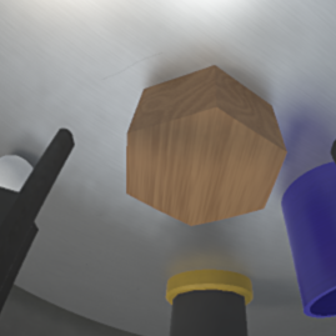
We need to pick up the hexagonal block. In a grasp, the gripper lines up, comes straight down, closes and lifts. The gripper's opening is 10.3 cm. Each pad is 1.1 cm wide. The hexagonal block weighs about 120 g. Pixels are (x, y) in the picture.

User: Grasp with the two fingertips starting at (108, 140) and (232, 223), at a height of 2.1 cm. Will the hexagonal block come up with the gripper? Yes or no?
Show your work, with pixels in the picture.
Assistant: Way in: clear.
The fingers overlap it by 2.1 cm from their tips.
They meet a corner or a slope.
That's too steep for friction to hold.
Answer: No
